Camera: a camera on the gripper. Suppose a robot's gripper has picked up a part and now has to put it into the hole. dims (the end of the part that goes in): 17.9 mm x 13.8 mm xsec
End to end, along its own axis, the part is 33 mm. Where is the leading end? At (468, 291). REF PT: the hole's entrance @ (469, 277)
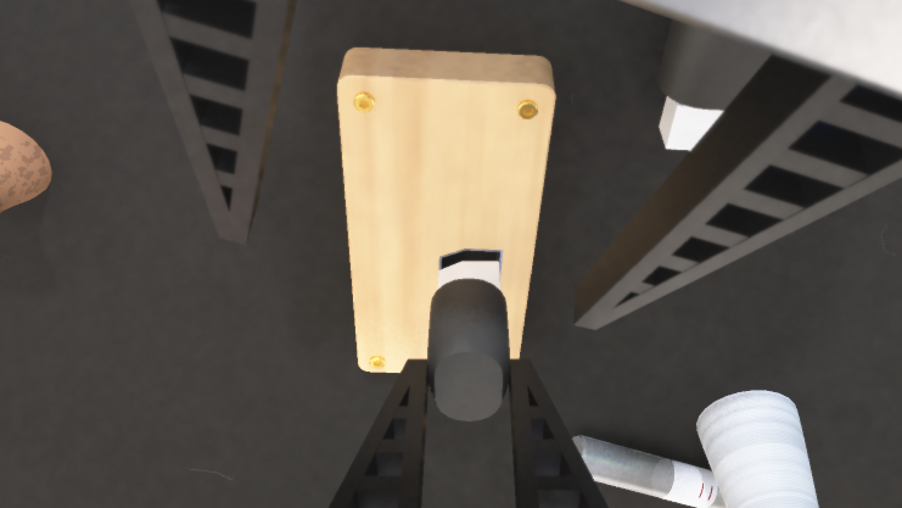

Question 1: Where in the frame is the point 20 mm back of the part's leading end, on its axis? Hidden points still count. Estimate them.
(468, 346)

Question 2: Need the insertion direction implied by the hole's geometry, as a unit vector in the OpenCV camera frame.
[0.01, -0.68, 0.74]

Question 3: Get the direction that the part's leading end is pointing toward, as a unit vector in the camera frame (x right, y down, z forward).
[0.00, -0.56, 0.83]

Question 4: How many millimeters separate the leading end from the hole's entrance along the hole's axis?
8.4 mm

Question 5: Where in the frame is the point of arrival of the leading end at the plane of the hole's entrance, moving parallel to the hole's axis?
(468, 267)

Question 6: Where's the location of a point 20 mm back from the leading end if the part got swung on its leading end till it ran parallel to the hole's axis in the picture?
(467, 357)

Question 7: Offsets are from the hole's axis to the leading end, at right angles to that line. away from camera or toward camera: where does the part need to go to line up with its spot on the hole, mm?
away from camera, 3.4 mm

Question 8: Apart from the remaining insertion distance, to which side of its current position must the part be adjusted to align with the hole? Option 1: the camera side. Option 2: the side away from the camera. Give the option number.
2

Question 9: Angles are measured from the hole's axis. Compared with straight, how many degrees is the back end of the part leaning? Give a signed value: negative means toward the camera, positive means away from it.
-8.9°
